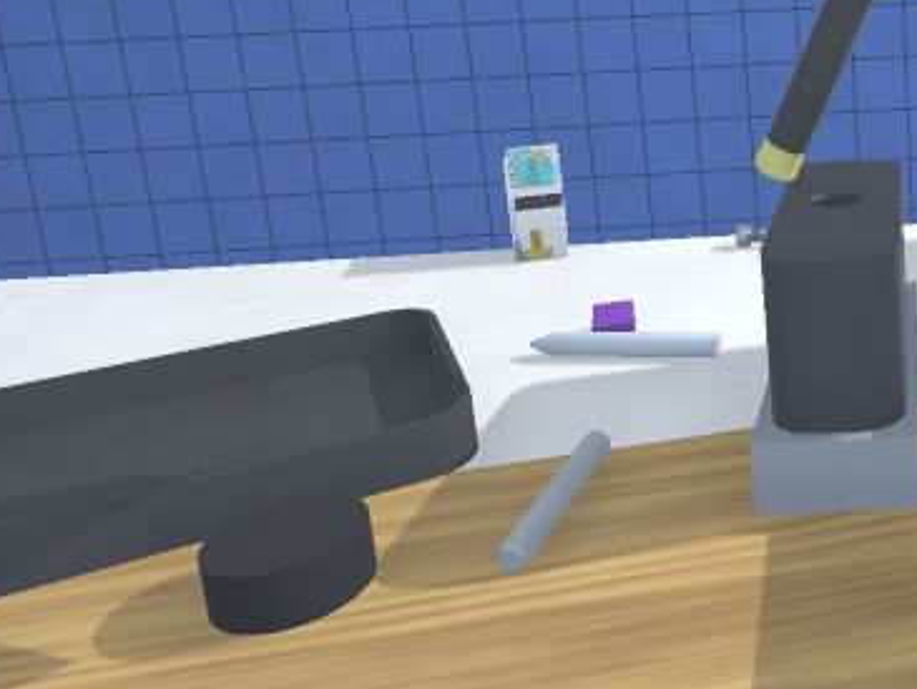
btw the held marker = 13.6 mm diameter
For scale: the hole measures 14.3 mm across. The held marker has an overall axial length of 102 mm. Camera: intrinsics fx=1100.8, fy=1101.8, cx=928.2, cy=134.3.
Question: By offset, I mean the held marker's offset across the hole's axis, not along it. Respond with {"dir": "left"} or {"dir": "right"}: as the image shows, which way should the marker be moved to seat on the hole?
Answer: {"dir": "right"}
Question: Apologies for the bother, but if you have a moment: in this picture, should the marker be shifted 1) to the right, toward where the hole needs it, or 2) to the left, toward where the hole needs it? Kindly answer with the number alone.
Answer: 1
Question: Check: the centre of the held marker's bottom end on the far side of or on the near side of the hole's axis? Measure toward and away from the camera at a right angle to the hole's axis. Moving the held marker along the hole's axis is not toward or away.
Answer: Far side
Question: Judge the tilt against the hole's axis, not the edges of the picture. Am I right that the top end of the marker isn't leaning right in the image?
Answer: No
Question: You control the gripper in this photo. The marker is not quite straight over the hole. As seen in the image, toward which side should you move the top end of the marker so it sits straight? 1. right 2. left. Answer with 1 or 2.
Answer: 2
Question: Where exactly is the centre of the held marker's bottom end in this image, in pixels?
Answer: [774, 171]
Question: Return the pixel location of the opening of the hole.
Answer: [835, 199]
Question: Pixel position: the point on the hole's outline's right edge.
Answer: [859, 197]
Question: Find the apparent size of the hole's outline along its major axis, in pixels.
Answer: 48 px
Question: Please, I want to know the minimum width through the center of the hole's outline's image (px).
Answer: 13 px
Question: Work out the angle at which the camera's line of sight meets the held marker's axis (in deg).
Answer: 68 degrees
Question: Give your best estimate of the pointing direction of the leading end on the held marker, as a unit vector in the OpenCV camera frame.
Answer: [-0.41, 0.86, 0.29]
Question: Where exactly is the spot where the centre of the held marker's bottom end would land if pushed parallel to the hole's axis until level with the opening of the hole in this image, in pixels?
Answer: [775, 186]
